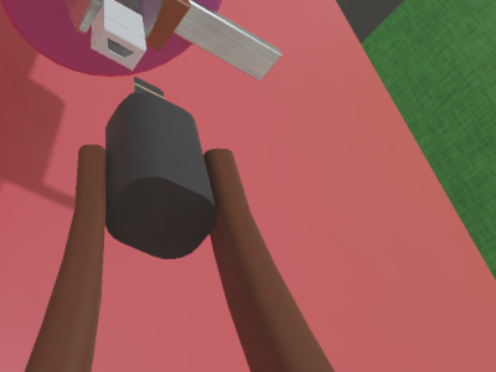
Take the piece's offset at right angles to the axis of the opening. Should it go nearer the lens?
No

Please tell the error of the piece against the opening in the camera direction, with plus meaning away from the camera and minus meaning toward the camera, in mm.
-1.1 mm

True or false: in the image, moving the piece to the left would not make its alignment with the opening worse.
True
